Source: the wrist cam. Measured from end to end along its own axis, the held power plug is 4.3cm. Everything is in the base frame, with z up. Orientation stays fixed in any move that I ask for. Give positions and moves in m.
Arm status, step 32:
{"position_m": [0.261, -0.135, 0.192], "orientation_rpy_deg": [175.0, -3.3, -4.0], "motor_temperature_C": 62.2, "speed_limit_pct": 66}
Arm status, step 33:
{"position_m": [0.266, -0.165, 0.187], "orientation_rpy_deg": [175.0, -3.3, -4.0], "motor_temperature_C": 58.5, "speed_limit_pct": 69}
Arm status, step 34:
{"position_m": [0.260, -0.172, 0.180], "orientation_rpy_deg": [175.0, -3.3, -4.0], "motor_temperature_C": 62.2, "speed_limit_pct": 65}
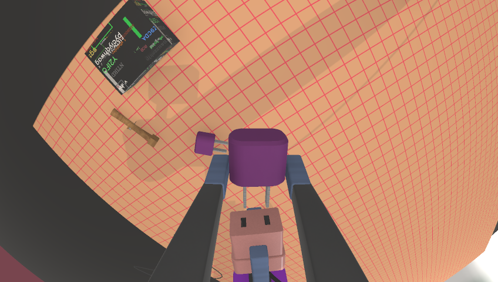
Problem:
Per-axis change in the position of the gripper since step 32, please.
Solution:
[-0.001, -0.037, -0.012]
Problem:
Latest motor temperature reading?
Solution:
62.2 C
